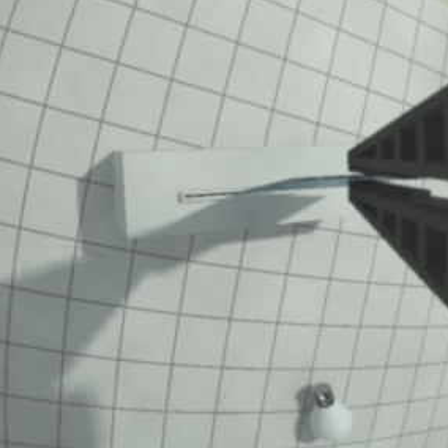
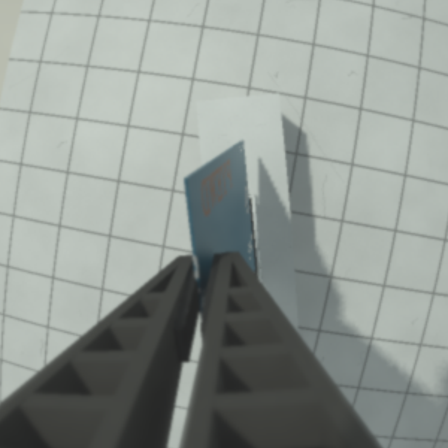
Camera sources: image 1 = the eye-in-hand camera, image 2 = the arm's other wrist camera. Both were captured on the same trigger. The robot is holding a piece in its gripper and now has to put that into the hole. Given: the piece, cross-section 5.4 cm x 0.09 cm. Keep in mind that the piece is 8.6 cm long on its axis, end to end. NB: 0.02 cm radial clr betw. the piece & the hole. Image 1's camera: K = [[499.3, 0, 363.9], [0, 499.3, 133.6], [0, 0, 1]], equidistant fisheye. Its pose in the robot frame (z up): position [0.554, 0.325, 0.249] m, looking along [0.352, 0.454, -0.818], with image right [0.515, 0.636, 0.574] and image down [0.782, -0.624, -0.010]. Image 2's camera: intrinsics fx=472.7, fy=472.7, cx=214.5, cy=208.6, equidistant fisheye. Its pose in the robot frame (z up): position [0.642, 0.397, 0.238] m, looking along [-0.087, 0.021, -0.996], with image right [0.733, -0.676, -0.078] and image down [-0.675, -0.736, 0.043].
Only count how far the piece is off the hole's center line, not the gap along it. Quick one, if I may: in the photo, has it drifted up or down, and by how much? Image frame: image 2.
Up, 23.9 mm

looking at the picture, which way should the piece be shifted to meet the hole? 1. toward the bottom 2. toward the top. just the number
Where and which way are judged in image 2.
1
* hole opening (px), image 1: (243, 192)
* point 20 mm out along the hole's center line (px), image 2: (255, 270)
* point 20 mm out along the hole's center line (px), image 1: (261, 197)

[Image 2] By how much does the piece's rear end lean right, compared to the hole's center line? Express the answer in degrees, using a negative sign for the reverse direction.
-7

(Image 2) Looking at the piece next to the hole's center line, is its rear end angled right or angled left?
left
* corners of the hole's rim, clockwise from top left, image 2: (248, 200), (251, 200), (261, 321), (258, 321)
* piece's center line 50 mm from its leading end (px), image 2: (226, 244)

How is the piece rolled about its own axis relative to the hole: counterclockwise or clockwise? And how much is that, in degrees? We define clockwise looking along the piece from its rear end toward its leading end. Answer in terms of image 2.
clockwise, 1 degree
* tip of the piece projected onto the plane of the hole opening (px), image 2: (248, 205)
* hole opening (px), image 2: (255, 262)

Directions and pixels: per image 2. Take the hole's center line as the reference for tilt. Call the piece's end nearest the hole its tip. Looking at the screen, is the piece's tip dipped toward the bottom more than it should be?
No

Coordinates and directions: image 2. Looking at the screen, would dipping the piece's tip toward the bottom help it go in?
Yes
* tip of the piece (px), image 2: (248, 206)
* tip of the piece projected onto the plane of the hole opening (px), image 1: (291, 187)
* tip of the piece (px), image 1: (299, 188)
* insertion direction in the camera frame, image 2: [0.08, -0.04, 1.00]
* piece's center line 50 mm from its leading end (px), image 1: (338, 182)
